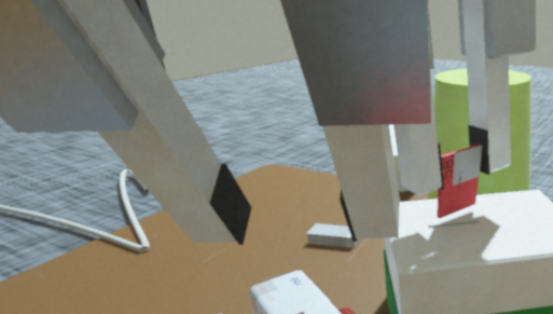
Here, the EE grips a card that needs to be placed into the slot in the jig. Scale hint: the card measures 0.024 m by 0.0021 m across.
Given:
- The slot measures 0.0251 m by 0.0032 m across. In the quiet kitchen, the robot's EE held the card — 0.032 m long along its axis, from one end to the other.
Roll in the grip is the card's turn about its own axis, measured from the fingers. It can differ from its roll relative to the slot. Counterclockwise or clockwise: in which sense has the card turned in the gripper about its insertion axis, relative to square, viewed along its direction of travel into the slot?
Counterclockwise
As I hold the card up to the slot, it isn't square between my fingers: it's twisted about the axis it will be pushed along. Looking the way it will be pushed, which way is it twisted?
Counterclockwise
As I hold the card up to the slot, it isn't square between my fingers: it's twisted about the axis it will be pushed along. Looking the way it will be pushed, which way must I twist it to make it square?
Clockwise
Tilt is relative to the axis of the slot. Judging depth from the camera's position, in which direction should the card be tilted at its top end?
Away from the camera's position
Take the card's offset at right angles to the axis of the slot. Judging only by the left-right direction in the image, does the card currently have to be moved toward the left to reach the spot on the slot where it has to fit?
Yes
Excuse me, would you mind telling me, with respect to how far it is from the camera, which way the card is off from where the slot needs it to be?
Too far from the camera
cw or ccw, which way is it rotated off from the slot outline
ccw
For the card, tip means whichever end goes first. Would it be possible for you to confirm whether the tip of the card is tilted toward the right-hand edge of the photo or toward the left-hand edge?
It is tilted toward the left-hand edge.
